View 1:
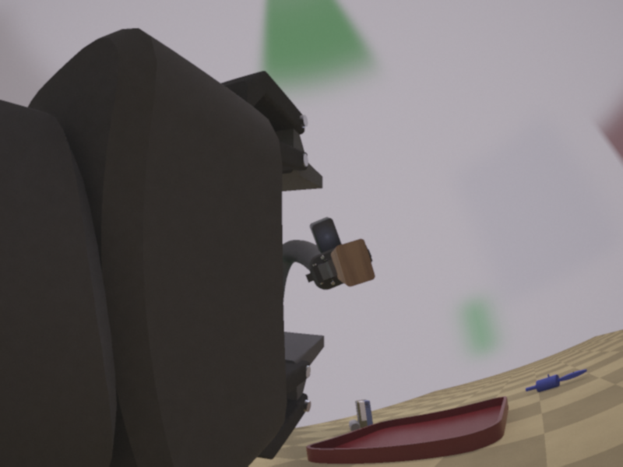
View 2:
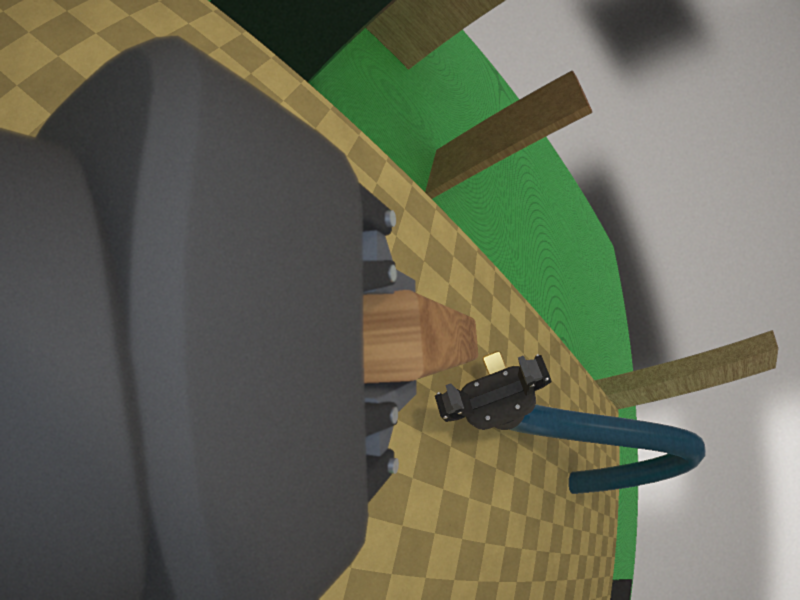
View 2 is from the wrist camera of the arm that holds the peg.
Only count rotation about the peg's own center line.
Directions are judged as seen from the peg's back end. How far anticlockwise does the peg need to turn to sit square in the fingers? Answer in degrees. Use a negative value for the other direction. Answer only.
-5
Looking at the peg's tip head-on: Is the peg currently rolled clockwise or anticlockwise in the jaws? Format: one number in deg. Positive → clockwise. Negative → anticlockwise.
5
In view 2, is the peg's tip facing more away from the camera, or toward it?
away
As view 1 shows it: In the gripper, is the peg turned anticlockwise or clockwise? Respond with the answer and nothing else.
clockwise
